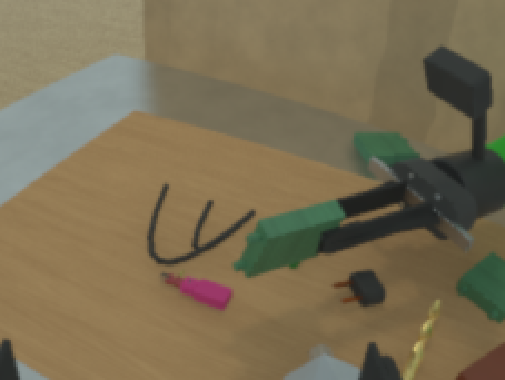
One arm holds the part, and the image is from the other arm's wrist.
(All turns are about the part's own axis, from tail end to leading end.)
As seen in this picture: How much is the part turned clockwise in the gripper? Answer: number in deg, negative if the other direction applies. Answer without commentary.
+20
